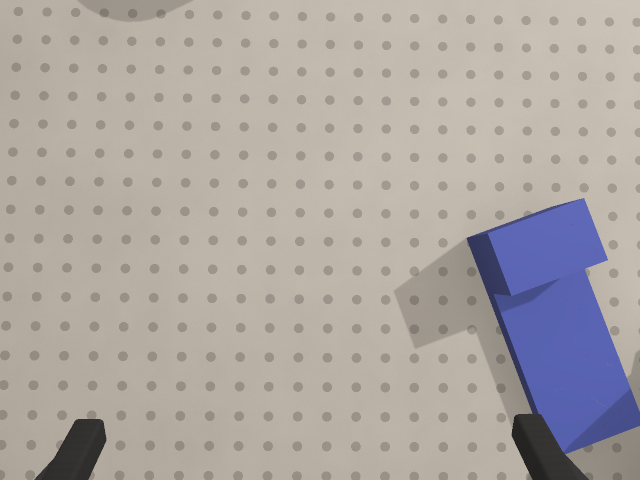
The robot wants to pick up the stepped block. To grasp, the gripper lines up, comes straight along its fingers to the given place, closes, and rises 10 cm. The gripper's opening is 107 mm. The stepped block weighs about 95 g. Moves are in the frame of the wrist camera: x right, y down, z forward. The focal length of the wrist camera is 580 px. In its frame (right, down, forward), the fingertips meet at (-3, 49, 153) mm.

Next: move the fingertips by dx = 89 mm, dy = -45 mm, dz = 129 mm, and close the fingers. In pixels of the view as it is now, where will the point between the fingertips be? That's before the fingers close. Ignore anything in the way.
(499, 248)

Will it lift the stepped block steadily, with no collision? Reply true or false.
true

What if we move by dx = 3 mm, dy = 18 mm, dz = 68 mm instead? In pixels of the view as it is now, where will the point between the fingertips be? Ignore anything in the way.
(321, 418)

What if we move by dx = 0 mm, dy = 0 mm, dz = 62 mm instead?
(313, 373)

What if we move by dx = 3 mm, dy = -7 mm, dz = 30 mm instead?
(321, 376)

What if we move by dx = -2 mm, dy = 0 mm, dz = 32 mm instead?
(305, 394)

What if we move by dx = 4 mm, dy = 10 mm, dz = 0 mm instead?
(325, 464)

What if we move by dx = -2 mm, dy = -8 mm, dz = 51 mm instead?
(307, 357)

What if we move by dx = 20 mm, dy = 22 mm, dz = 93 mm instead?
(361, 409)

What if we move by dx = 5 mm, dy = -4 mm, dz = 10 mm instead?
(328, 402)
